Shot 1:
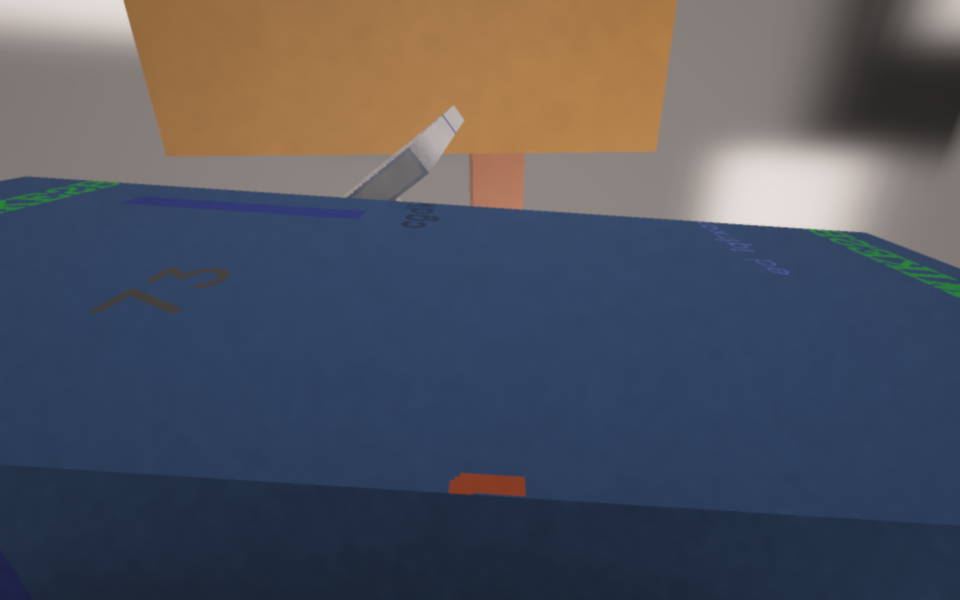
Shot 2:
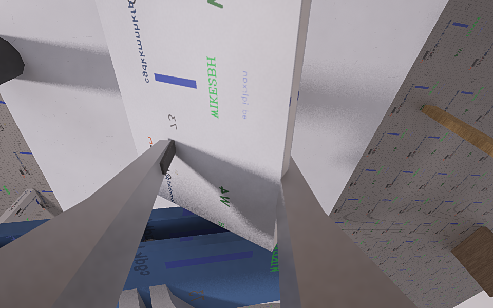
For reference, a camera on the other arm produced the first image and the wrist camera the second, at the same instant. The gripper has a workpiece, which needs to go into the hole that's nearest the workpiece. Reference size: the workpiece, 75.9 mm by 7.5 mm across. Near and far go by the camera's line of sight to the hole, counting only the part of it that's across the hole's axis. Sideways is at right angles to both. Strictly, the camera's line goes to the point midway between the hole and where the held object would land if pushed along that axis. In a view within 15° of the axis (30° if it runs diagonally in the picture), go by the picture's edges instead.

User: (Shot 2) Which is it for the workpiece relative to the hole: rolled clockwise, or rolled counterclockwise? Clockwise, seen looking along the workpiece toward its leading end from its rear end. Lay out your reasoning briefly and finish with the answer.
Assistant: Across its leading end, its midline runs from (153, 186) to (275, 245)
Matched to the hole, that would run from (124, 220) to (279, 203)
So it's rolled about 40° clockwise
Final answer: Clockwise
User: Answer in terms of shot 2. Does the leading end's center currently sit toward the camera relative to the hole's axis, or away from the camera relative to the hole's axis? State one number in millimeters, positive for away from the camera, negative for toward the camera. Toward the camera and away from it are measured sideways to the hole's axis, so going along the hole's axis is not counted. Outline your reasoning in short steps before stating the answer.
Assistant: Shot 2: leading end at (205, 211), hole at (217, 222)
Shot 1: leading end at (309, 246), hole at (271, 256)
Let g be the gap along the axis, d the offset away from shot 2's camera, and s the offset to the right in shot 2
s ≈ -5.5 mm
In shot 2 it looks 5.7 mm out along the axis: 0.63 g + 0.78 d + 0.03 s = 5.7
In shot 1 it looks 3.8 mm across the axis (down is positive): -0.78 d - 0.62 s = 3.8
Solving: g = 9.9 mm, d = -0.5 mm
Final answer: -0.5
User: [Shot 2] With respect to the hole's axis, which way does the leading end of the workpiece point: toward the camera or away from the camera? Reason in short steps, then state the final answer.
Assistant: Leading end at (205, 211)
50 mm back along its center line: (195, 116)
If it were straight, that would be at (196, 120)
The difference has a component of 3.5 px away from the camera
At about 1.15 px/mm, that's 3.5 / 1.15 = 3.0 mm
Its rear end leans asin(3.0 / 50) = 3° that way, so its leading end points toward the camera
Final answer: Toward
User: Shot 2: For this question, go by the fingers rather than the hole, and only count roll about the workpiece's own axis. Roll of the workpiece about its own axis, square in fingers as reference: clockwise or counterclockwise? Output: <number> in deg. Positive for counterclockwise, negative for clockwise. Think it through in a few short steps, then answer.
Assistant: Across its leading end, its midline runs from (153, 186) to (275, 245)
Square in the fingers, that would run from (129, 209) to (282, 214)
So it's rolled about 28° clockwise
Final answer: -28
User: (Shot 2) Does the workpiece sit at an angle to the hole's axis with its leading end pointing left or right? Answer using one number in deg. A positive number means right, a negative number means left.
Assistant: +1
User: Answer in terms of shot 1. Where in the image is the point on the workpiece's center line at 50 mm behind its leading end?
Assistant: (363, 195)
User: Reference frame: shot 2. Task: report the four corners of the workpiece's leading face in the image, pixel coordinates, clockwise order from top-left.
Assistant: (147, 190), (158, 182), (279, 238), (272, 251)
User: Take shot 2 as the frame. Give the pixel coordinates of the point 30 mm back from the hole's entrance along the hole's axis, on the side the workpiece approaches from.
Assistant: (214, 179)
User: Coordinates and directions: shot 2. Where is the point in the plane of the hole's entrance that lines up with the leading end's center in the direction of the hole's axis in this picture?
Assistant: (207, 224)
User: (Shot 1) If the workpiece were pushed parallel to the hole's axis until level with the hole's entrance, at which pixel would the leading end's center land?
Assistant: (294, 259)
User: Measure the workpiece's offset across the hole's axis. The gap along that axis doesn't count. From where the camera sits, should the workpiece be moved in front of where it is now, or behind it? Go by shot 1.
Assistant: behind
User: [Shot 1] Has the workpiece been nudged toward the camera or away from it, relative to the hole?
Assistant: Toward it
